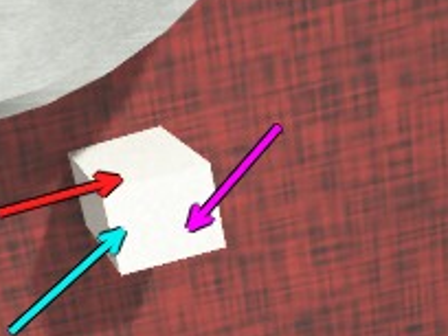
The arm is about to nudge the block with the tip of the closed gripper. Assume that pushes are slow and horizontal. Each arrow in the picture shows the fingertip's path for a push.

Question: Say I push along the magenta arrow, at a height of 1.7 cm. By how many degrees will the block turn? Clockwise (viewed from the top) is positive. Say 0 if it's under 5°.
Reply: 18
